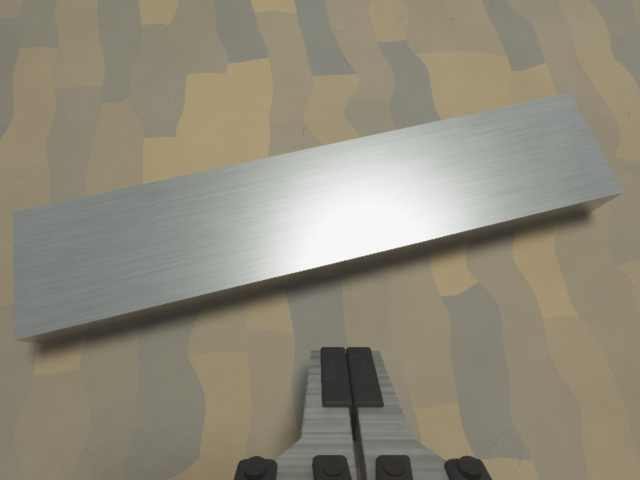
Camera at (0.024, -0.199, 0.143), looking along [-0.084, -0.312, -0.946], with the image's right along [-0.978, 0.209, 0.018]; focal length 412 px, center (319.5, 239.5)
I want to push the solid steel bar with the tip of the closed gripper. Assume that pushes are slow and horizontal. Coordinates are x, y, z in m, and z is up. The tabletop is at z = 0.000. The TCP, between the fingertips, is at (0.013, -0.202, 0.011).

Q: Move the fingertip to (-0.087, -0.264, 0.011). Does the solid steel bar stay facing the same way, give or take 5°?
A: No.

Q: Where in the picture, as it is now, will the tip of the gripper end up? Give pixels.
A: (567, 134)

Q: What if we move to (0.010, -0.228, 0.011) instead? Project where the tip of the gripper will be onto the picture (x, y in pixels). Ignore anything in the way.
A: (337, 280)

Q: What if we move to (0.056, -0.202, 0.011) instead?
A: (204, 394)
